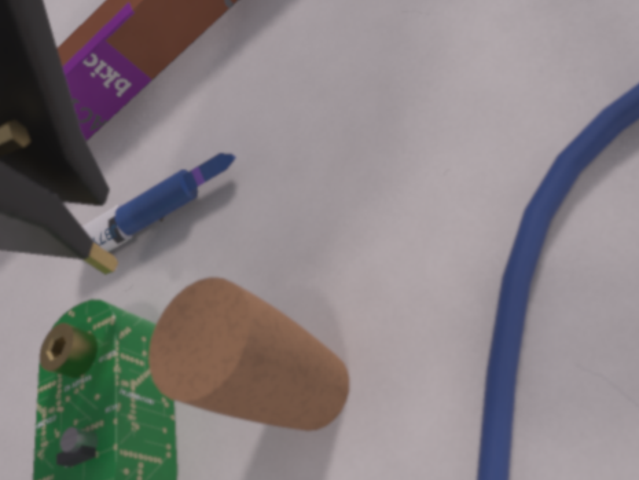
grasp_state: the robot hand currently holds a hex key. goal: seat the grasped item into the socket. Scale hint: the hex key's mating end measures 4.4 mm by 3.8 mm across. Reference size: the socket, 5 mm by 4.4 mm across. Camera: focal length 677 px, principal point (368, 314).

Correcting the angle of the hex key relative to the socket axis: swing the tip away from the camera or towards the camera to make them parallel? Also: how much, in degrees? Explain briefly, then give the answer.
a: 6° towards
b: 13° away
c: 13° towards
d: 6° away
Tip at (110, 266)
10 mm back along its center line: (76, 243)
If it were straight, that would be at (70, 246)
The difference has a component of 3.2 px towards the camera
At about 2.88 px/mm, that's 3.2 / 2.88 = 1.1 mm
Its rear end leans asin(1.1 / 10) = 6° that way, so its tip points away from the camera
Final answer: a
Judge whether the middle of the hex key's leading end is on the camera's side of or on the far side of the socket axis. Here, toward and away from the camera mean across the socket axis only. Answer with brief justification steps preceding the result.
Tip at (110, 266), socket at (56, 346)
Gap along the axis ≈ 0.4 mm
Pushed straight in, it lands at (112, 267)
Its miss has a component of 15.4 px towards the camera
Scale that way ≈ 2.83 px/mm
Offset = 15.4 / 2.83 = 5.4 mm
Final answer: camera's side
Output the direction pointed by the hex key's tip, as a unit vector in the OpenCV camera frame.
[0.35, 0.39, 0.85]
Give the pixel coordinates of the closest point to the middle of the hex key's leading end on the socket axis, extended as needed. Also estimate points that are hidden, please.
(54, 346)
